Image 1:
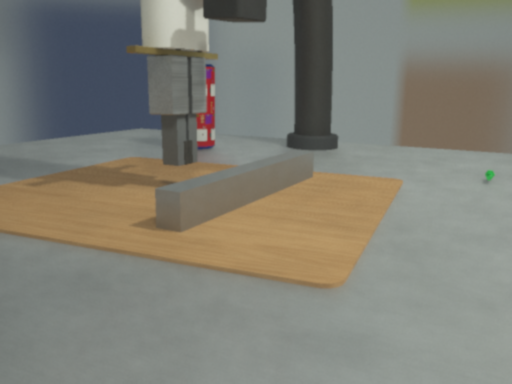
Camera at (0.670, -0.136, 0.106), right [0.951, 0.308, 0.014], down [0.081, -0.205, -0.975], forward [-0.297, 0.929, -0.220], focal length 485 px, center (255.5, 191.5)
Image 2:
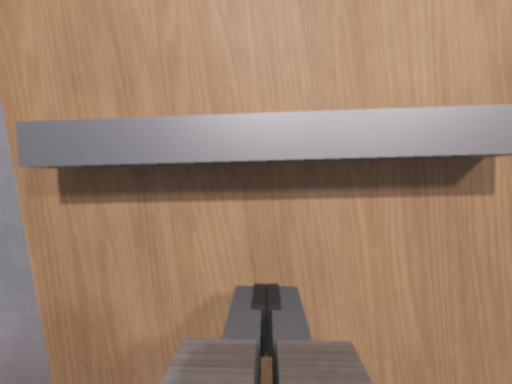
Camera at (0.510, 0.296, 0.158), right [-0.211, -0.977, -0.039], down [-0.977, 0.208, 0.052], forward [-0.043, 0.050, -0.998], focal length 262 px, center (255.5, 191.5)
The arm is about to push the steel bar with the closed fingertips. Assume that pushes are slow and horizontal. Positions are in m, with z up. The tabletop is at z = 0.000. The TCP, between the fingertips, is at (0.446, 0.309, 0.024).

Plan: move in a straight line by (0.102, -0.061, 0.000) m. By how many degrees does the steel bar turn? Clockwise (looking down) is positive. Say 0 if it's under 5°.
-18
